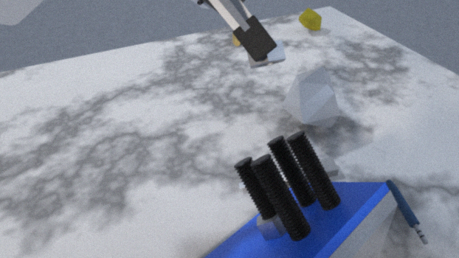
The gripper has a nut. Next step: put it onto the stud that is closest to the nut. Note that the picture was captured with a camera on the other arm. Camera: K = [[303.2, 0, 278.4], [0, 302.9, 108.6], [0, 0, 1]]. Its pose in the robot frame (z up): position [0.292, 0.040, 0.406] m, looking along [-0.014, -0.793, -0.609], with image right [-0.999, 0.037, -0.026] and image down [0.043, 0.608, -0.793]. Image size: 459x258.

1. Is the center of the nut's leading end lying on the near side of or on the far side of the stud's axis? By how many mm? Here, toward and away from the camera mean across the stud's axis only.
Unclear from this view: somewhere between 4.0 mm to the near side and 9.0 mm to the far side. I'd look again from closer, or from another side.
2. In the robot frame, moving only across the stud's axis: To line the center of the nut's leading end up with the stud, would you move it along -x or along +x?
+x
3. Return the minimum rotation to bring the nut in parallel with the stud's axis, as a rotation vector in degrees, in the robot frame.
[-1, 13, 9]
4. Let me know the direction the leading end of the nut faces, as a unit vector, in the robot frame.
[-0.18, 0.55, -0.81]
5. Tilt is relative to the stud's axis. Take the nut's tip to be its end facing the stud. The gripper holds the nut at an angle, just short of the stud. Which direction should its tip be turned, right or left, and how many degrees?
Right, 15 degrees
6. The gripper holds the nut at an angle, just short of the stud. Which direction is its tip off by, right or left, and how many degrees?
Left, 15 degrees
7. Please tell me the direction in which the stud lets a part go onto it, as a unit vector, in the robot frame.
[-0.43, 0.49, -0.76]
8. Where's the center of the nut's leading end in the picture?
[267, 64]
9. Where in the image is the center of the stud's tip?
[294, 135]
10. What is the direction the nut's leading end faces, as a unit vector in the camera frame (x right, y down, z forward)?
[0.22, 0.97, 0.06]
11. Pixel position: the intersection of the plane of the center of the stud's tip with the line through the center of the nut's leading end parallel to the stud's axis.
[303, 130]
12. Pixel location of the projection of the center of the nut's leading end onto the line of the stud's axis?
[259, 68]
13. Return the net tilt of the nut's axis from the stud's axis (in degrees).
15 deg
